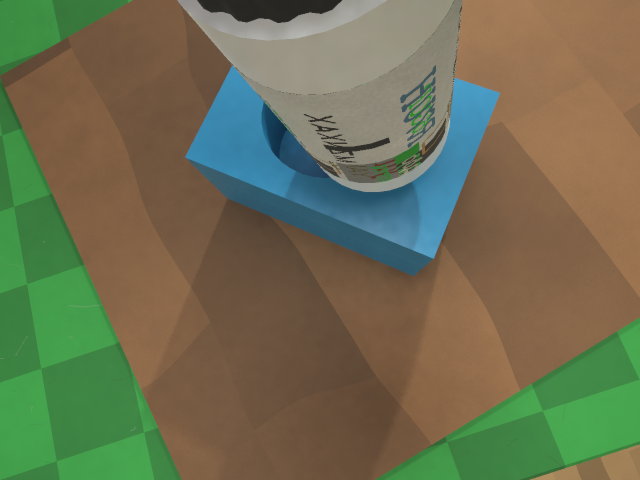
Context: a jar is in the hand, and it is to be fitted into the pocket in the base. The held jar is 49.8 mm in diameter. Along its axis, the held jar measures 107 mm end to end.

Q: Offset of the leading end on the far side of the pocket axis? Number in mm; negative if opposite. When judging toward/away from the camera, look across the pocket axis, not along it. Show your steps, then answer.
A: Leading end at (377, 125), pocket at (327, 113)
Gap along the axis ≈ 9.7 mm
Pushed straight in, it lands at (375, 137)
Its miss has a component of 26.2 px towards the camera
Scale that way ≈ 2.4 px/mm
Offset = 26.2 / 2.4 = 10.9 mm
So: -10.9
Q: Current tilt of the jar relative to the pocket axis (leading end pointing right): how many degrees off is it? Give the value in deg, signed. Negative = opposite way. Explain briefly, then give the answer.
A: Leading end at (377, 125)
50 mm back along its center line: (351, 46)
If it were straight, that would be at (386, 30)
The difference has a component of 35.2 px left
At about 4.14 px/mm, that's 35.2 / 4.14 = 8.5 mm
Its tail end leans asin(8.5 / 50) = 10° that way, so its leading end points right
So: 10
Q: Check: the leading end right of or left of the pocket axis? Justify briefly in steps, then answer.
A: Leading end at (377, 125), pocket at (327, 113)
Gap along the axis ≈ 9.7 mm
Pushed straight in, it lands at (375, 137)
Its miss has a component of 47.3 px right
Scale that way ≈ 2.6 px/mm
Offset = 47.3 / 2.6 = 18.2 mm
So: right
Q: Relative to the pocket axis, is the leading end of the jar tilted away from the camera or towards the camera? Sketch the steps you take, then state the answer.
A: If it were straight, the jar would be seen about 27° from end-on
It's seen about 24° from end-on
Its tail end leans 27 - 24 = 3° towards the camera, so its leading end points away from the camera
So: away
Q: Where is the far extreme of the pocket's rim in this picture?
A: (326, 53)
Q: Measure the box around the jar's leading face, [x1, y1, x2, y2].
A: [315, 65, 443, 187]
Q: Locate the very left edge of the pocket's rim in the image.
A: (261, 117)
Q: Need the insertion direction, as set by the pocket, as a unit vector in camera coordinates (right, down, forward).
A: [0.09, 0.20, 0.98]
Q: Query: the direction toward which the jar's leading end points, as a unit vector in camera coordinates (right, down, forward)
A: [0.25, 0.13, 0.96]
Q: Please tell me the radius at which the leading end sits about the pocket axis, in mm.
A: 21.2 mm
